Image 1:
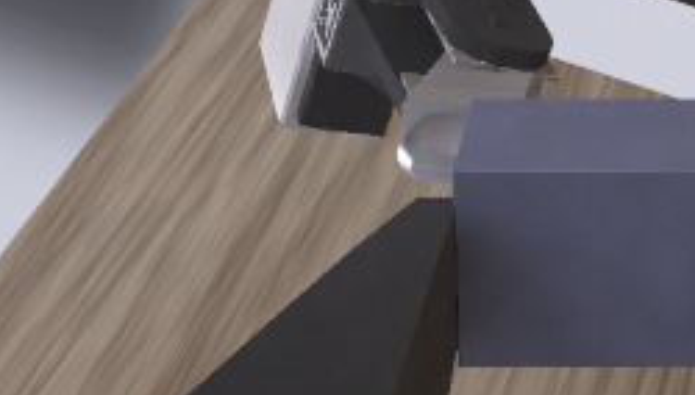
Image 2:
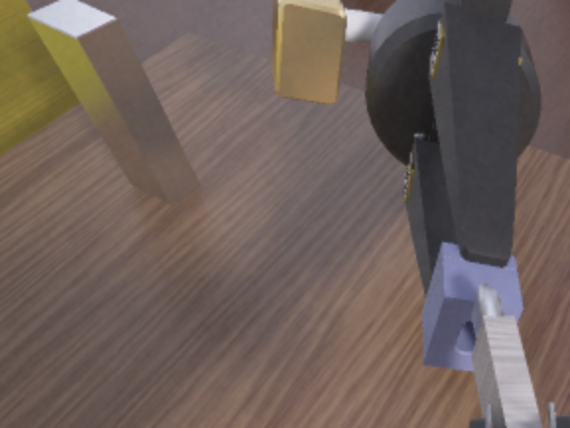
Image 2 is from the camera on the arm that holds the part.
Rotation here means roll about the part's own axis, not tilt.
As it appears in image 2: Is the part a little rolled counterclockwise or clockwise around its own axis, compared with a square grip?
Clockwise

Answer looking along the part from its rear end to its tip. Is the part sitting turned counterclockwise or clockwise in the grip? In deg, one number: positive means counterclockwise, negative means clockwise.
-15
